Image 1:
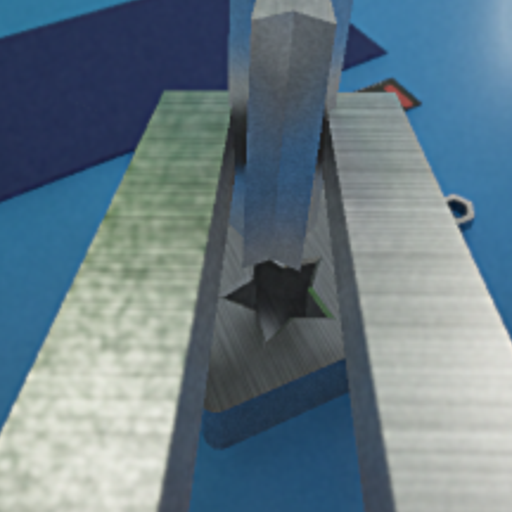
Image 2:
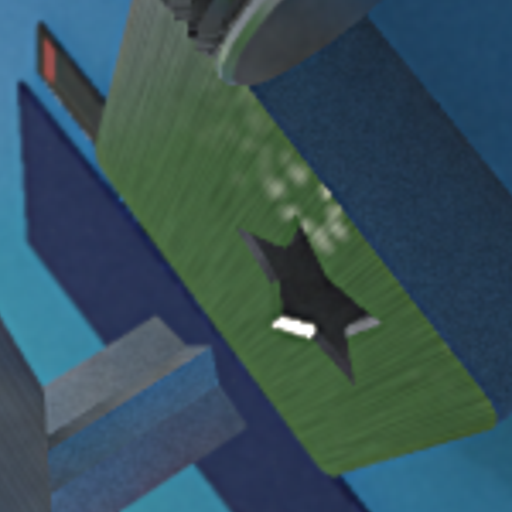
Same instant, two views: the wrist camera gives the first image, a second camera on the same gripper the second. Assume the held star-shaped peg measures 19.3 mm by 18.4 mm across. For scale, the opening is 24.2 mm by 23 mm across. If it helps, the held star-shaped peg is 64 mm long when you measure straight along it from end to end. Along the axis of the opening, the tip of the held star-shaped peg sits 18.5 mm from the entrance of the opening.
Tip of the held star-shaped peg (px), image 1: (271, 236)
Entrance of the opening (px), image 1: (278, 290)
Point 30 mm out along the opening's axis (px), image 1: (280, 204)
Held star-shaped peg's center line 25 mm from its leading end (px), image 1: (278, 159)
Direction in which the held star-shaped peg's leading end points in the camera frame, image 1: [-0.04, 0.73, 0.68]
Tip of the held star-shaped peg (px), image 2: (197, 379)
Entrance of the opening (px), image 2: (305, 295)
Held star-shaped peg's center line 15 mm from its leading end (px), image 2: (106, 438)
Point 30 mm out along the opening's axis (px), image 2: (124, 417)
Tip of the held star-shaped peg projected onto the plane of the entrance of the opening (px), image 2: (306, 305)
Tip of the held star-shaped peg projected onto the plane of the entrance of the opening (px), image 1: (271, 286)

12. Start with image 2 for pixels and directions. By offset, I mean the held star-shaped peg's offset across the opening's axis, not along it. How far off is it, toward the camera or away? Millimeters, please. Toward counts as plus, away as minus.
-1 mm

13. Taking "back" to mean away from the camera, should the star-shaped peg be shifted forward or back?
forward

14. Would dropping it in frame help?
No

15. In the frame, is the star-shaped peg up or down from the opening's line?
It's down from the line in the frame.

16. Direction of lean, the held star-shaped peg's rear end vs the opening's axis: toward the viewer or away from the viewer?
Toward

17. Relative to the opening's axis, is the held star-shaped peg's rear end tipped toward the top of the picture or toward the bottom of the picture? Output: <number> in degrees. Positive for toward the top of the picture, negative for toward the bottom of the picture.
1

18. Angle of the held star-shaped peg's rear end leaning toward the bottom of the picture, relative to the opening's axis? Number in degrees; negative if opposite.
-1

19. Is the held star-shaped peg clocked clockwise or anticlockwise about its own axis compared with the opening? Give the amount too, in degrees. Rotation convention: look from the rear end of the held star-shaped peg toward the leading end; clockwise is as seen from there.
25° clockwise

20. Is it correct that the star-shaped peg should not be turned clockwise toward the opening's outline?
Yes
